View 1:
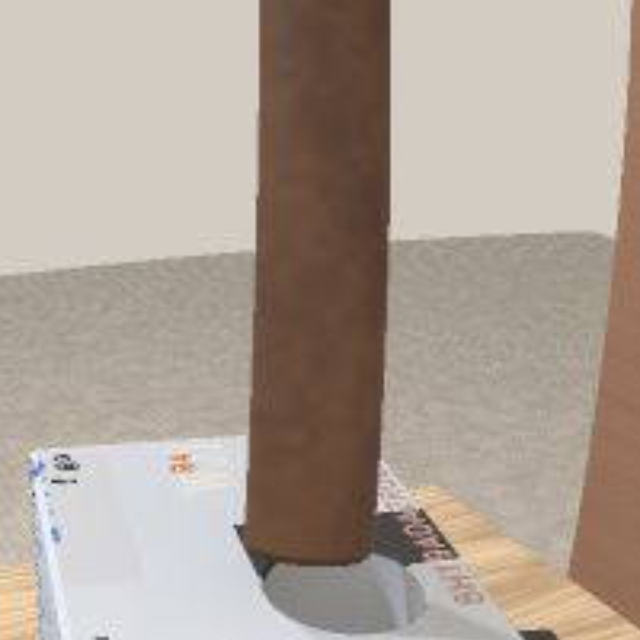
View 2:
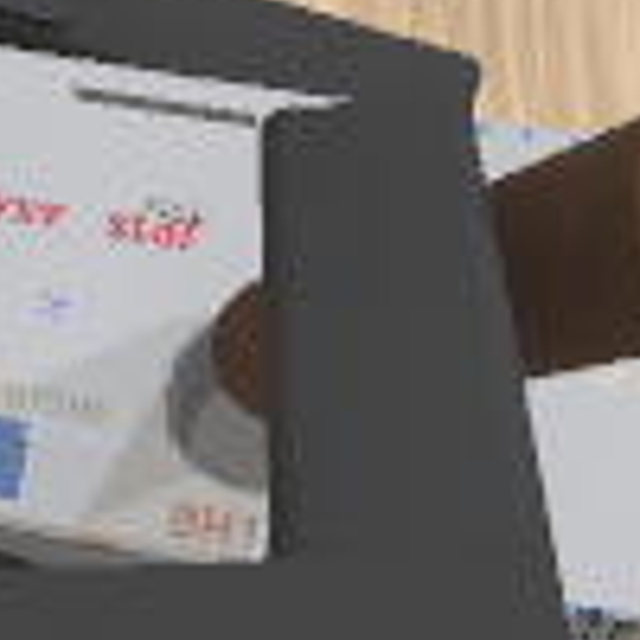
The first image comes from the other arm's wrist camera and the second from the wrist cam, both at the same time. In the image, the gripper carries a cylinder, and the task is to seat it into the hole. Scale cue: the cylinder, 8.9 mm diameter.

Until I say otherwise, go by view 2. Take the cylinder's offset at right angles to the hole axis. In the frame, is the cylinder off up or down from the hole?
up
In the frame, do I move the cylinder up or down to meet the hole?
down
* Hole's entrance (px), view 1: (345, 585)
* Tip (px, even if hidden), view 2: (281, 350)
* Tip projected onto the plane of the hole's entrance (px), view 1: (305, 581)
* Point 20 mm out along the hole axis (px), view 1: (374, 306)
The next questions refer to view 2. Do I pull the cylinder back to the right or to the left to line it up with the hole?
left
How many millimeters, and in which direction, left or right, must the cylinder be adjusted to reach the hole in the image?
1 mm, left
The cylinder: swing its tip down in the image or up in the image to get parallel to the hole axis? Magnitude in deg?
Down, 8.1°
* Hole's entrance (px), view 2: (259, 398)
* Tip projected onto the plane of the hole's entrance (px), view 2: (282, 358)
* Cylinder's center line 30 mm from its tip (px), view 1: (324, 112)
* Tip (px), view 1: (308, 555)
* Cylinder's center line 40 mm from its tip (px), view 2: (556, 267)
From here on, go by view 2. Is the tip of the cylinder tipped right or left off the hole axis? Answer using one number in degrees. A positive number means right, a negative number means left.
-18.1
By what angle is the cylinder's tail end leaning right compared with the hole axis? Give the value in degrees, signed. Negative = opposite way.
18.1
